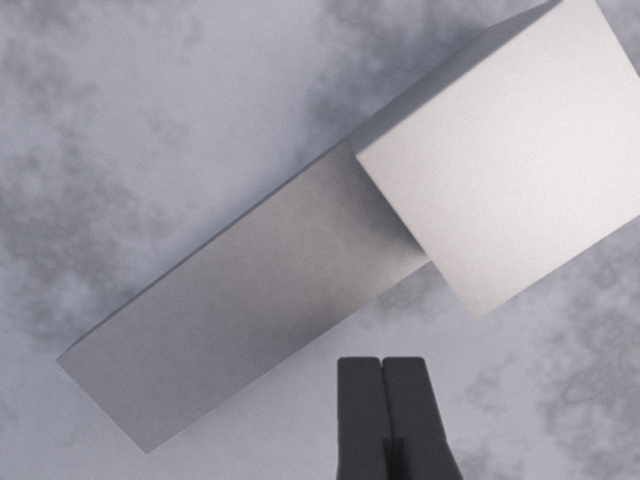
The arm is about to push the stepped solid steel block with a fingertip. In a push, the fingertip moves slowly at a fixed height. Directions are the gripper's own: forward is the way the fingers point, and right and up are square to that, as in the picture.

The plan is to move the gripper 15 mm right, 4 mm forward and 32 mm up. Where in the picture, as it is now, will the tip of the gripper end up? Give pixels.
(461, 233)

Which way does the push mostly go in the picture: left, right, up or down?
up

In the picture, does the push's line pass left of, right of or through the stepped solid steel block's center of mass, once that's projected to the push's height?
Right of it

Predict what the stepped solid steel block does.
It slides, and turns counterclockwise by about 15° (seen from above).

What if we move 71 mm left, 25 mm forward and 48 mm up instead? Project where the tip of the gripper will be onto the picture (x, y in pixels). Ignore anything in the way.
(52, 132)
